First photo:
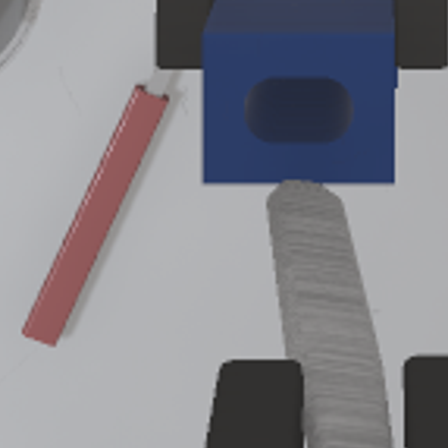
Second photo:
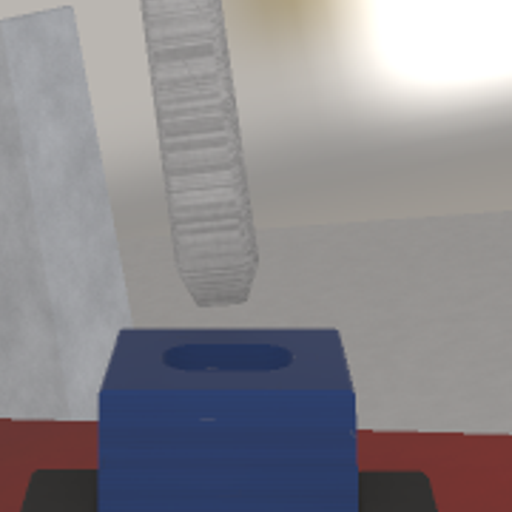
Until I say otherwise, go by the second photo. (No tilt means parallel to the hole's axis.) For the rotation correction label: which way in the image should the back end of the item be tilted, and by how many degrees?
Right, 7.7°

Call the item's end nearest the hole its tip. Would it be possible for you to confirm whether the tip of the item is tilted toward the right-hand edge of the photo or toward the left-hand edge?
It is tilted toward the right-hand edge.

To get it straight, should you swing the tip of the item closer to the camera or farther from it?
farther

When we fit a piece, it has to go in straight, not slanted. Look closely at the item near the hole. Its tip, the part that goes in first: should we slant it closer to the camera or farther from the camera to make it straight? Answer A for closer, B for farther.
B

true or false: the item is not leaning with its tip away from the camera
true

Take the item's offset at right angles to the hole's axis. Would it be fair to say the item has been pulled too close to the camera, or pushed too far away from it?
pushed
